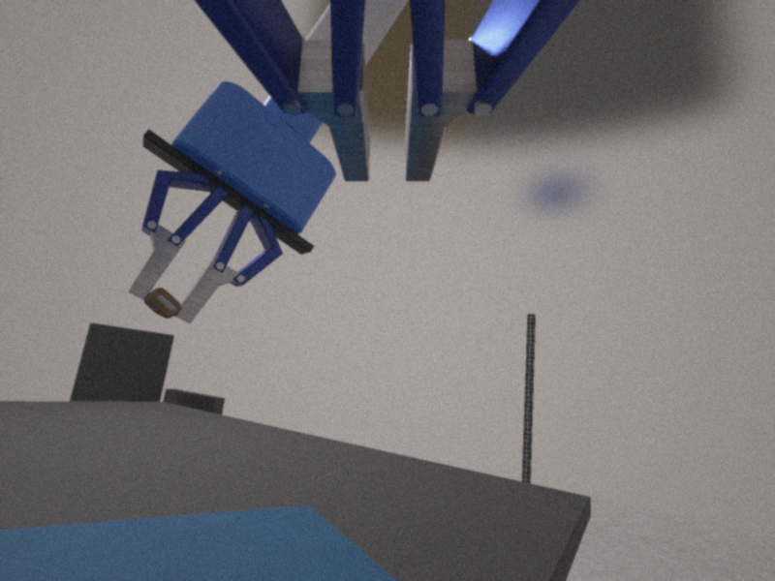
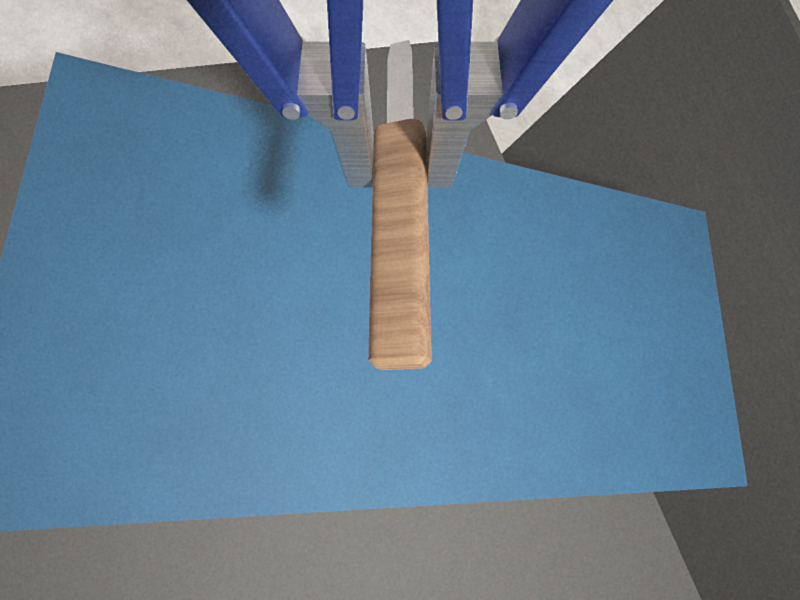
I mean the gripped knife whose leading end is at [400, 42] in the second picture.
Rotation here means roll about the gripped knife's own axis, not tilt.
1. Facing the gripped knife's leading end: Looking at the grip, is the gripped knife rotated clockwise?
yes
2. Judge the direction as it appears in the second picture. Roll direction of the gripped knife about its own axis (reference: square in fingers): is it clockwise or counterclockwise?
counterclockwise
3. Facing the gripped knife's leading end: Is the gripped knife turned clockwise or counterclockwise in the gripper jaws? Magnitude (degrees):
15 degrees clockwise
